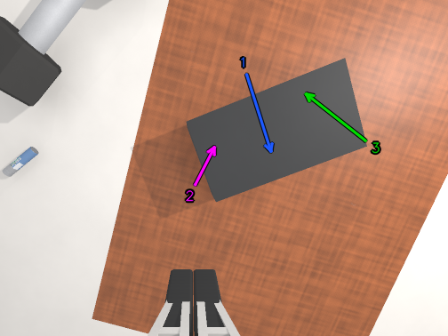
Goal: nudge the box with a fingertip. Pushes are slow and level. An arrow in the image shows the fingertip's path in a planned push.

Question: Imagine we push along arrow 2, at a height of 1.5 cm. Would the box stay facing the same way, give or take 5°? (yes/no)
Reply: no
